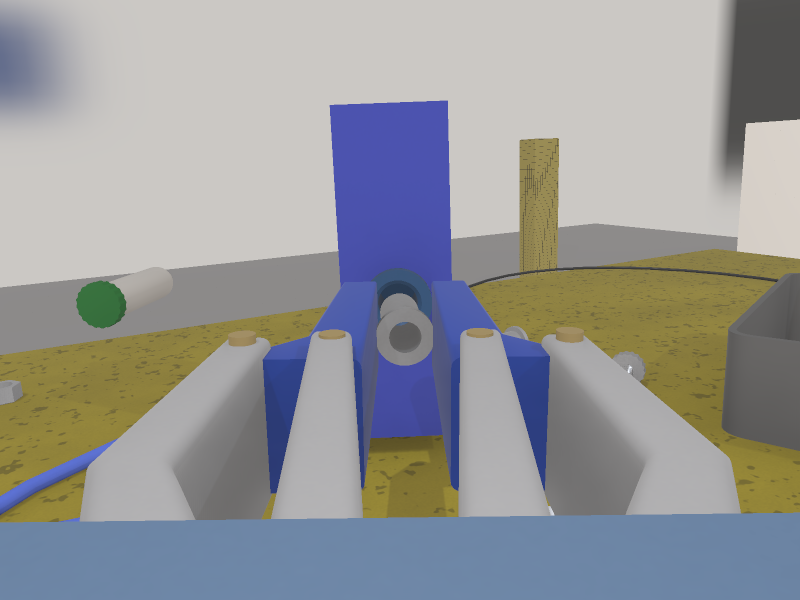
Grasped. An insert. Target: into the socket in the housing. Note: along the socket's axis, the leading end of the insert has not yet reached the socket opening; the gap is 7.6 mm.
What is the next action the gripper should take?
Swing the insert's rear end 3 deg left, pivoting on its tip. Move the insert 0.7 mm up in the image. Then guide it straight in.
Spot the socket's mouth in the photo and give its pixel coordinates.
[397, 303]
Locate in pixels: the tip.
[399, 312]
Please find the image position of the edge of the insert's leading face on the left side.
[380, 312]
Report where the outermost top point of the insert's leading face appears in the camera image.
[399, 293]
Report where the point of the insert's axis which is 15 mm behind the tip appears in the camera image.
[402, 325]
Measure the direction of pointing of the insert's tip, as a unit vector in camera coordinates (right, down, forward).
[-0.07, -0.22, 0.97]
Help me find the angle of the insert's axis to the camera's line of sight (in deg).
15
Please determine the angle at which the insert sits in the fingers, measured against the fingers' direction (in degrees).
4
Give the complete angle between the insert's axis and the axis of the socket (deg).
3
